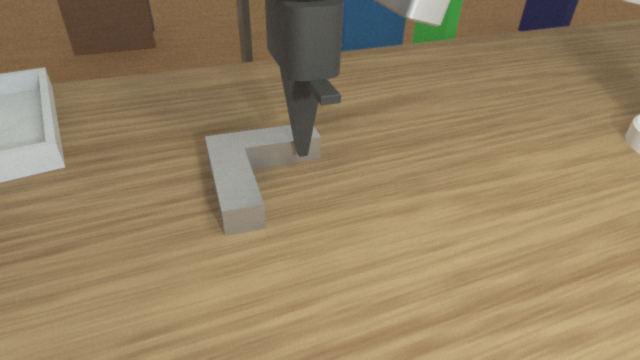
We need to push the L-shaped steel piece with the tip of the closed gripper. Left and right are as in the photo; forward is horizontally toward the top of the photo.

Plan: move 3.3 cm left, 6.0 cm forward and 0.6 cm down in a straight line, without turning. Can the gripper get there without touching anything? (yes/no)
no
